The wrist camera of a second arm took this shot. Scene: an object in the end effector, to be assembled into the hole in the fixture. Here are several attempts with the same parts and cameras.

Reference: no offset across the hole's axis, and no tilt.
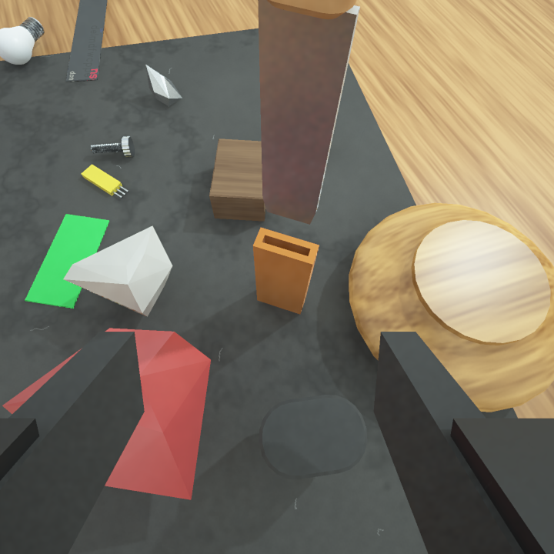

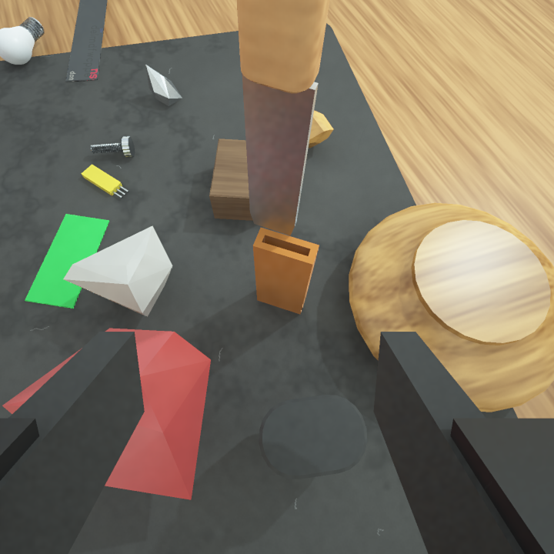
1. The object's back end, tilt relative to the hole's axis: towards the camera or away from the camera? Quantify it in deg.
towards, 0.6°
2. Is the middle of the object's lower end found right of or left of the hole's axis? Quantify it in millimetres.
left, 5.4 mm
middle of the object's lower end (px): [272, 228]
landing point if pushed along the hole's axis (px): [272, 228]
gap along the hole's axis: 0.3 mm

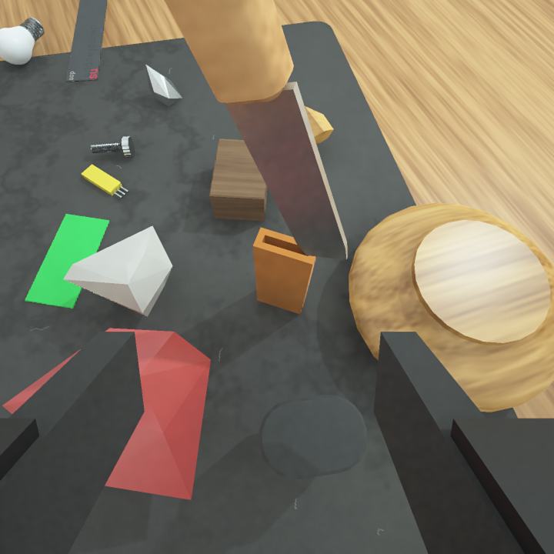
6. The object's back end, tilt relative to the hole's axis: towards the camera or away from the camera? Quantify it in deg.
away, 2.6°
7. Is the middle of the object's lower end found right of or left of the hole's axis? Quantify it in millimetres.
right, 14.9 mm
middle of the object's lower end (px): [326, 256]
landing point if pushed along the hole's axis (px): [323, 264]
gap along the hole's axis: 6.7 mm

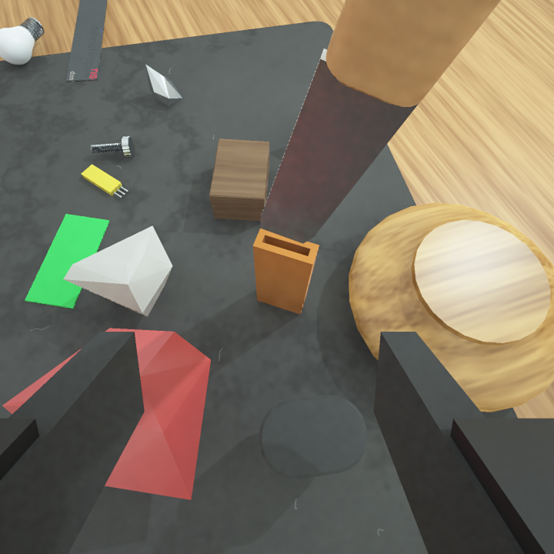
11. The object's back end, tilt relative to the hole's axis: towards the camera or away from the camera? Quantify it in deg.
towards, 6.8°
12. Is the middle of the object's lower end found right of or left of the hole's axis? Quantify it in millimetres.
left, 1.6 mm
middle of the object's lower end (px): [282, 234]
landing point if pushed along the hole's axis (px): [280, 260]
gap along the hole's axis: 18.2 mm

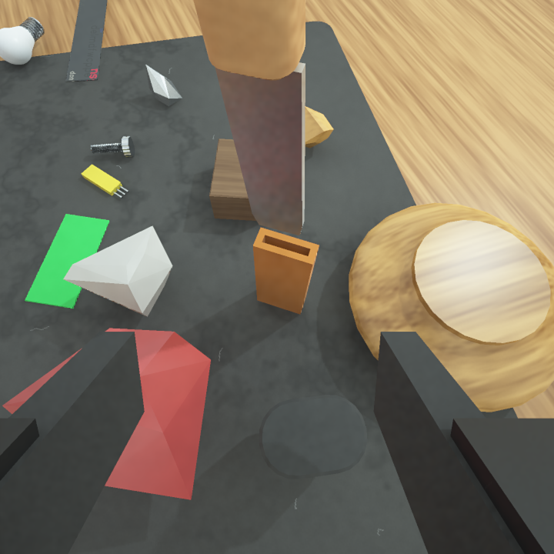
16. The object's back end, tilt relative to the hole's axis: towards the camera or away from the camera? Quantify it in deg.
towards, 4.2°
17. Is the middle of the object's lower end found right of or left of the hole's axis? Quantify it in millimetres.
left, 2.8 mm
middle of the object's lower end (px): [279, 228]
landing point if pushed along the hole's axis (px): [278, 245]
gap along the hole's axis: 11.9 mm

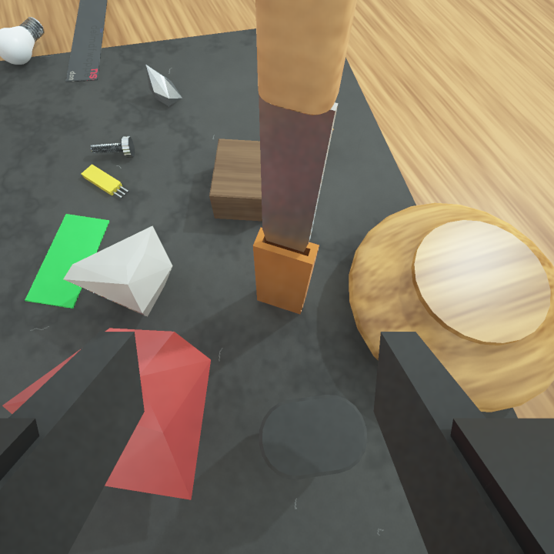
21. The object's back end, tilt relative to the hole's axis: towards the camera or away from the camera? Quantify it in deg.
0.0°
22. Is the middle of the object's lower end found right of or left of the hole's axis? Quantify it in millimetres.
left, 0.3 mm
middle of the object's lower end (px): [285, 245]
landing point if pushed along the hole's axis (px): [285, 245]
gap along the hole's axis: 0.1 mm

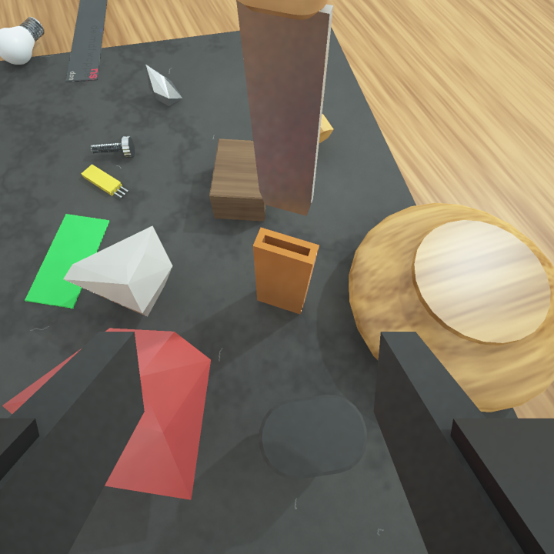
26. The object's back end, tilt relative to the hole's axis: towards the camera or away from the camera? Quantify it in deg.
towards, 1.5°
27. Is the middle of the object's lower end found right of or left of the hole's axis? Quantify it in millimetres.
left, 1.1 mm
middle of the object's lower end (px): [286, 208]
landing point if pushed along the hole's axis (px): [284, 235]
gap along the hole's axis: 17.4 mm

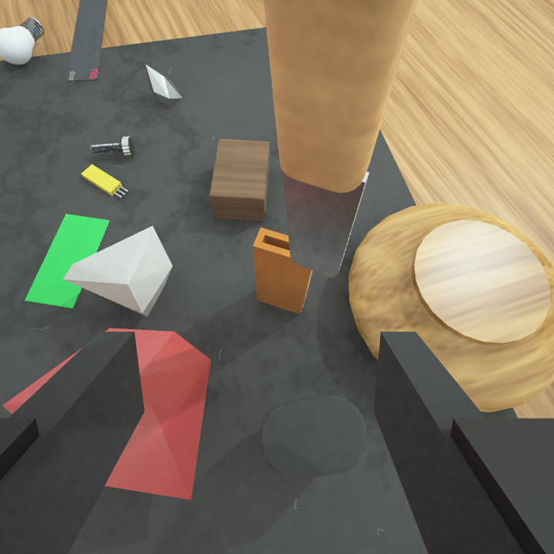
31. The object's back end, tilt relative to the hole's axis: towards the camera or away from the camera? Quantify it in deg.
towards, 7.8°
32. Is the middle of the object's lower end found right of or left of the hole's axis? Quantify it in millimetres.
right, 11.6 mm
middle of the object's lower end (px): [314, 269]
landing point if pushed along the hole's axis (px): [313, 271]
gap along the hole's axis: 1.2 mm
